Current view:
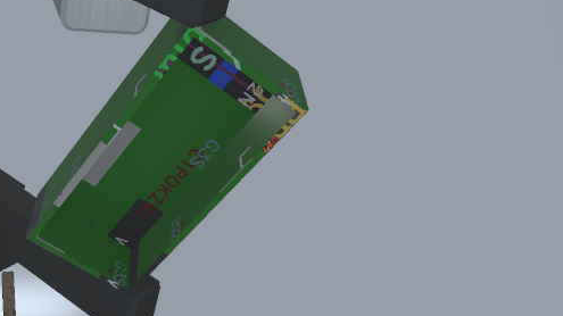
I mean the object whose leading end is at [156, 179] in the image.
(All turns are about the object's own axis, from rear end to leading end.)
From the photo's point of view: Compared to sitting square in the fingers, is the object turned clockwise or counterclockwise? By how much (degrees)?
clockwise, 26.2 degrees

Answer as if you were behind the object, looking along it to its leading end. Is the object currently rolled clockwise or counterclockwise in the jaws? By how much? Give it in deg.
counterclockwise, 26.2 degrees

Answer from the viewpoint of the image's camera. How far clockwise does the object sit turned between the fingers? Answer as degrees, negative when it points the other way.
+26.2

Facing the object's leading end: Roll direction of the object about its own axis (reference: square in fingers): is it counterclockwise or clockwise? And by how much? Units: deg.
clockwise, 26.2 degrees
